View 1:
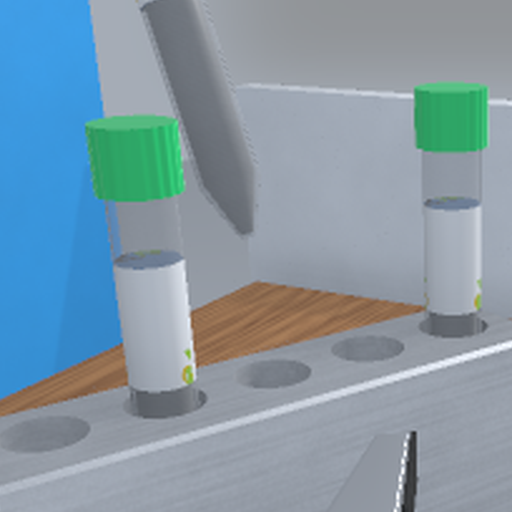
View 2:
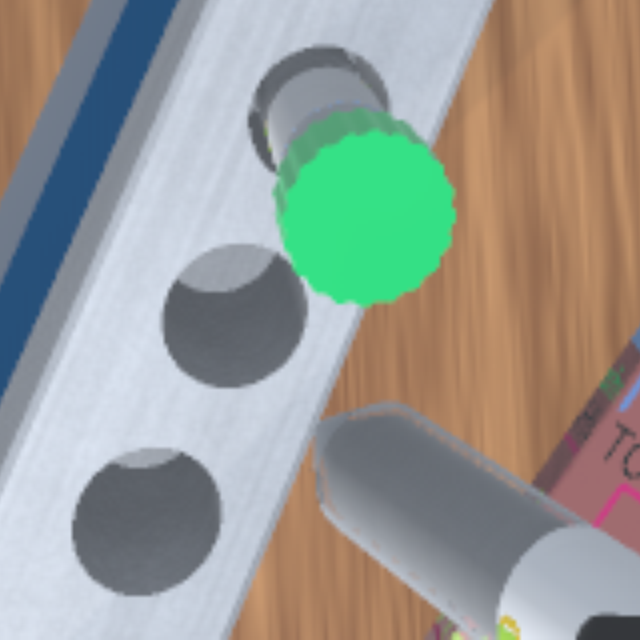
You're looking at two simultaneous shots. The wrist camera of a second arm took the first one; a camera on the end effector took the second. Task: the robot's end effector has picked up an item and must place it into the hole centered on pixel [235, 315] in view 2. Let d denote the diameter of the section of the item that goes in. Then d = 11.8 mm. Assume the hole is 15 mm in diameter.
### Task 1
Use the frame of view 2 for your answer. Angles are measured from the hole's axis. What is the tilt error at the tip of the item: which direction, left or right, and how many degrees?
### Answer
Left, 18°

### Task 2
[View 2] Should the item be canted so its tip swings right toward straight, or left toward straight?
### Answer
Right

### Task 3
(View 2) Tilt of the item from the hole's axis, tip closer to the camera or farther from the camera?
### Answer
Closer

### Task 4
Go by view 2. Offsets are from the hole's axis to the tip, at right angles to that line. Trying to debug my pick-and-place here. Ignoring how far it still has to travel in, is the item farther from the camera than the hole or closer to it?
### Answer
Farther

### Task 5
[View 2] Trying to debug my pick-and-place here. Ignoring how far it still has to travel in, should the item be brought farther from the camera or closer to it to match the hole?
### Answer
Closer

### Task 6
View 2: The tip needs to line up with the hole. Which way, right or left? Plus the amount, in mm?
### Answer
Left, 6.1 mm

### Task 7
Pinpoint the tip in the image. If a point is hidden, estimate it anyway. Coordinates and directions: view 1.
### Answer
[248, 237]

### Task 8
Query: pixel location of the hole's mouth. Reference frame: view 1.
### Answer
[272, 373]

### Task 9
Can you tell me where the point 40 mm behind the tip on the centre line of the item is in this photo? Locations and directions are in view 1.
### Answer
[179, 25]

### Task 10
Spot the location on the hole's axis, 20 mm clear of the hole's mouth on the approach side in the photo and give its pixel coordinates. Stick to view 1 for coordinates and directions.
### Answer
[264, 273]

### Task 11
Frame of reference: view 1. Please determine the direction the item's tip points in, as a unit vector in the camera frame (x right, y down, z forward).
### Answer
[0.28, 0.94, 0.21]

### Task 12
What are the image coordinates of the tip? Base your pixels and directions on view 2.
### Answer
[327, 433]

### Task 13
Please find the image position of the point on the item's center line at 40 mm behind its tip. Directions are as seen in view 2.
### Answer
[536, 584]

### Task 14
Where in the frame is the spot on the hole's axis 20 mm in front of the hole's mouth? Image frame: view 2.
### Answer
[245, 370]

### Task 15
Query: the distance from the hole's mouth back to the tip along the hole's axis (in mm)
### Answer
24.6 mm

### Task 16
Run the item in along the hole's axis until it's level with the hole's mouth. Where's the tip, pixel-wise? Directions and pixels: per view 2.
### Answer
[307, 359]

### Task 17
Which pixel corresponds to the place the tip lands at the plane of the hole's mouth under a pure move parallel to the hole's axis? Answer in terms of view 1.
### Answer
[258, 358]
